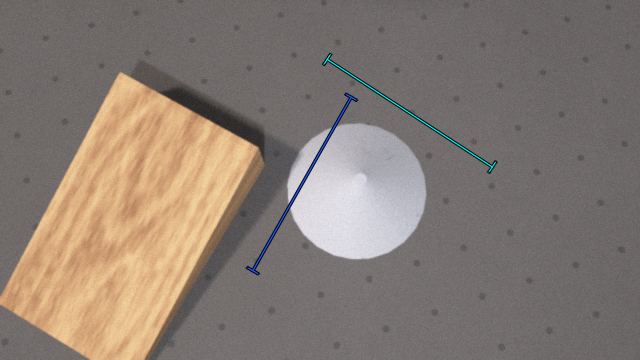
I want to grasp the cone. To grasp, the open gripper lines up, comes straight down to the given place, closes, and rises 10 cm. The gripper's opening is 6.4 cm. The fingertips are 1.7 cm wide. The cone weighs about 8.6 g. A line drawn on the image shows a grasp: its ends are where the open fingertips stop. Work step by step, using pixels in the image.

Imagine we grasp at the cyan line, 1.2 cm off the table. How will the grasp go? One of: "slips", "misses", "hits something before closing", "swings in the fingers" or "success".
Open fingertips: [327, 59] and [492, 166]
Way in: clear.
Between the pads: nothing. They close 1.0 cm short of it.
Answer: misses
